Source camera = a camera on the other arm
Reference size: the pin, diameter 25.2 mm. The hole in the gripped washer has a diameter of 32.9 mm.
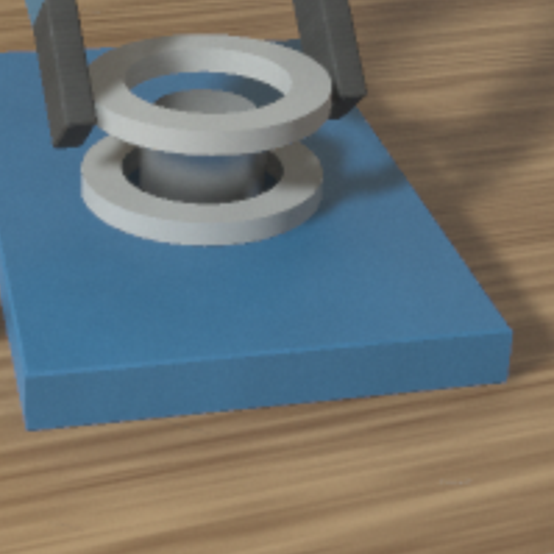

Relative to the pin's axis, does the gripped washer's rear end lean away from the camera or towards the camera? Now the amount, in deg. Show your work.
If it were straight, the gripped washer would be seen about 67° from end-on
It's seen about 66° from end-on
Its rear end leans 67 - 66 = 1° towards the camera, so its lower end points away from the camera
Answer: Towards, 1 degree
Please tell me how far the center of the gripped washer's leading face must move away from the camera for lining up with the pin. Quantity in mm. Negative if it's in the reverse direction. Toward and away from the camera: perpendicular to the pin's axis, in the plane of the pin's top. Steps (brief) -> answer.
Lower end at (207, 103), pin at (204, 110)
Gap along the axis ≈ 2.2 mm
Pushed straight on, it lands at (207, 113)
Its miss has a component of 3.6 px towards the camera
Scale that way ≈ 2.03 px/mm
Offset = 3.6 / 2.03 = 1.8 mm
Answer: 1.8
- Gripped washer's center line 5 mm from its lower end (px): (208, 80)
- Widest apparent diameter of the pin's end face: 106 px
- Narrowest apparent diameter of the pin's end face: 43 px
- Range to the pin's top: 33.6 cm
